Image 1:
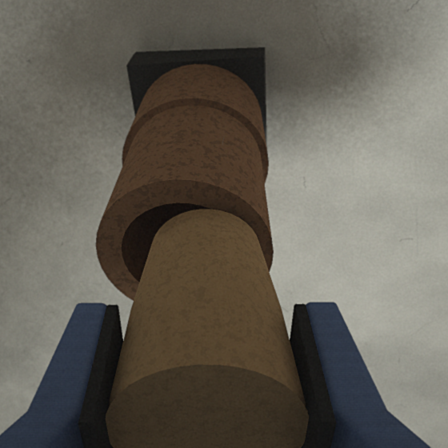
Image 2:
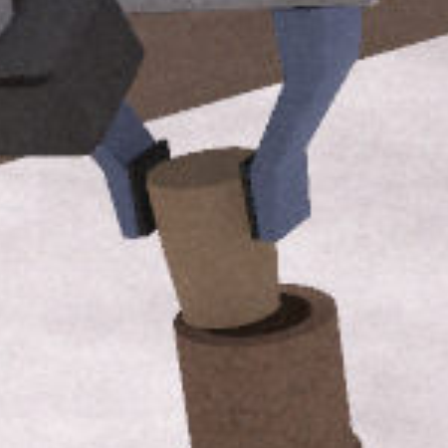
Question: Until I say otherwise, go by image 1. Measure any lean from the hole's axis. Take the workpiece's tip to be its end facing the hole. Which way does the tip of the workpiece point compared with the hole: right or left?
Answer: Left
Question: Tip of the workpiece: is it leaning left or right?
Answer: Left.
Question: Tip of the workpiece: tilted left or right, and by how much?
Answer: Left by 3°
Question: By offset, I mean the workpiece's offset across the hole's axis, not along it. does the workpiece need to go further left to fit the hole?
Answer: yes
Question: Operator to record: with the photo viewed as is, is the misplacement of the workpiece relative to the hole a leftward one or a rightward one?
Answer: Rightward
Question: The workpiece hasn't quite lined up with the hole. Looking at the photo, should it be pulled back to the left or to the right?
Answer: It should be pulled back to the left.
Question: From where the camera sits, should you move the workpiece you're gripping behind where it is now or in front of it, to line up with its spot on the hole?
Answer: Behind
